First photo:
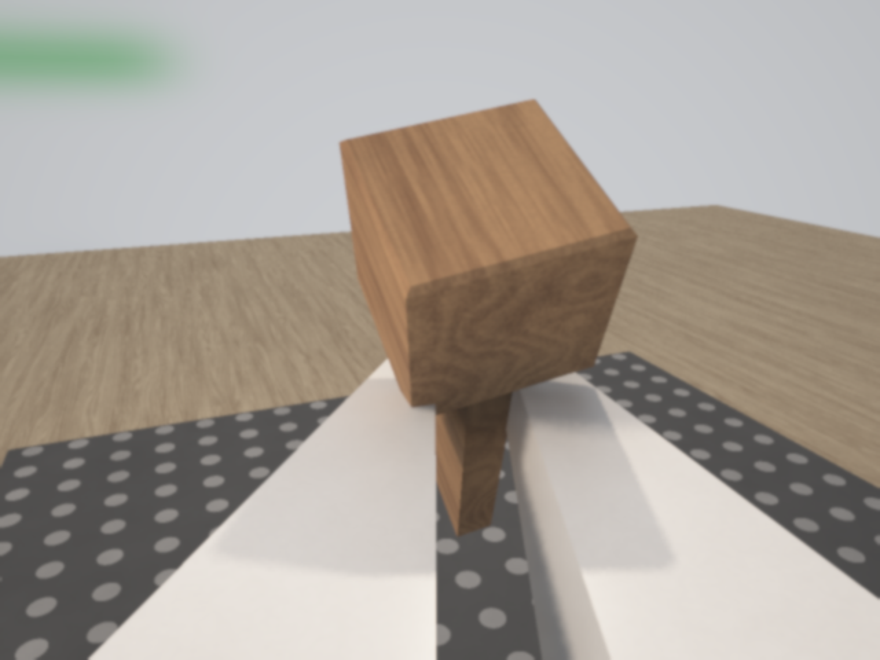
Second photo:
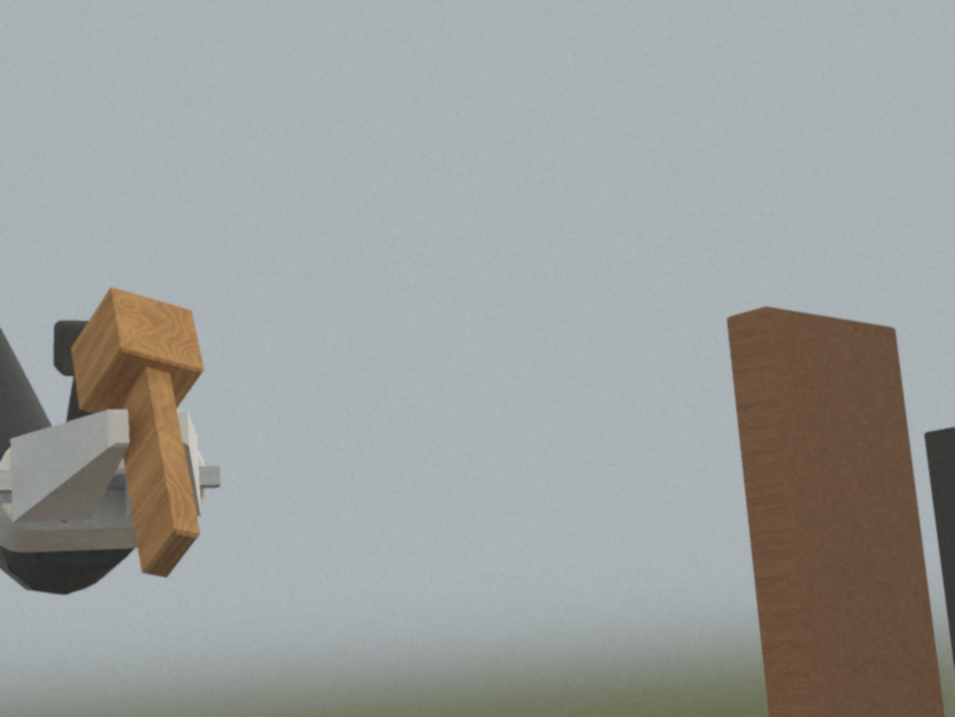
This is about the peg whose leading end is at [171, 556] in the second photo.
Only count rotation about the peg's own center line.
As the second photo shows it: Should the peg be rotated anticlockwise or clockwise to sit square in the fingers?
anticlockwise
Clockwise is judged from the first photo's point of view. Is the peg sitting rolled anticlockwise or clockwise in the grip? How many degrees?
anticlockwise, 19°
